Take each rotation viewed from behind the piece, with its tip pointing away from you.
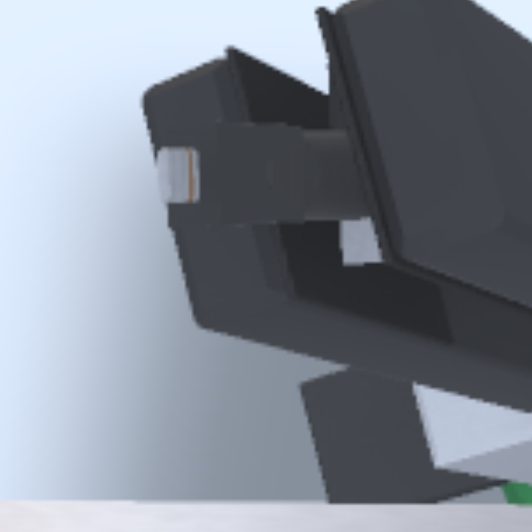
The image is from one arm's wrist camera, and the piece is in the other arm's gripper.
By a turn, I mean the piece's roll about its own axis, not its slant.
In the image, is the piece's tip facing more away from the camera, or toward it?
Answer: Toward
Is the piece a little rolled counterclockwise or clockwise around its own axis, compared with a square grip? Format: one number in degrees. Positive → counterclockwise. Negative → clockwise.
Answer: 17
